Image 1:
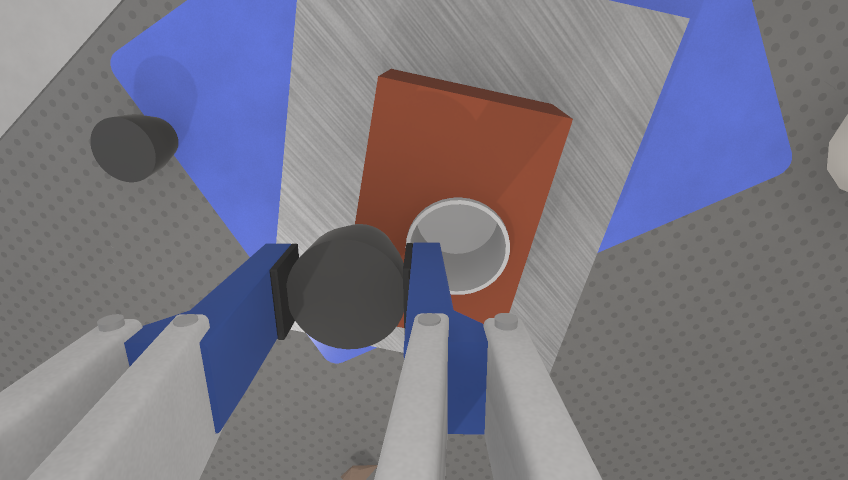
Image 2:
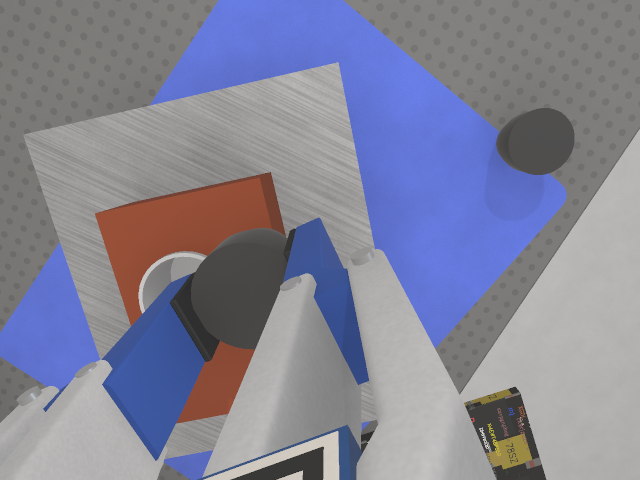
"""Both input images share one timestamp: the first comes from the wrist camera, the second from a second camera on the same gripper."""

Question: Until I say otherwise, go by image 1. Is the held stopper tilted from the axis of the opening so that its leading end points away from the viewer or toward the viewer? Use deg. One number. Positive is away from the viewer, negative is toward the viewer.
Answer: +6
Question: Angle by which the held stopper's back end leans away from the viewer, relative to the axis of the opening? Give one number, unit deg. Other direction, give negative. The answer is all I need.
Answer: -6
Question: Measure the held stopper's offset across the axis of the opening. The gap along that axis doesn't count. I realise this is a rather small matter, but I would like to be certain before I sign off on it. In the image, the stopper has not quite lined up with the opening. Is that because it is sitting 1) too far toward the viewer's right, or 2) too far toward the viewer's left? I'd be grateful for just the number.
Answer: 2
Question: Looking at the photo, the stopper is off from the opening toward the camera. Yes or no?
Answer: No
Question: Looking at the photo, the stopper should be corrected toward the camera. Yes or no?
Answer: Yes
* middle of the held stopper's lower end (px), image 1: (361, 257)
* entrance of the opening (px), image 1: (457, 249)
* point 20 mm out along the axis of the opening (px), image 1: (458, 276)
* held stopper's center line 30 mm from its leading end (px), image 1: (347, 293)
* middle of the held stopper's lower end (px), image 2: (263, 260)
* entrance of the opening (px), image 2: (186, 300)
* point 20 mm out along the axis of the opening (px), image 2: (169, 319)
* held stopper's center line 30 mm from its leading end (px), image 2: (250, 294)
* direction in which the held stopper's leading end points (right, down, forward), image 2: [0.02, -0.31, 0.95]
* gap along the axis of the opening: 2.8 mm
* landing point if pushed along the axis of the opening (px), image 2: (264, 258)
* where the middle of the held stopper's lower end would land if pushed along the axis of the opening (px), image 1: (362, 254)
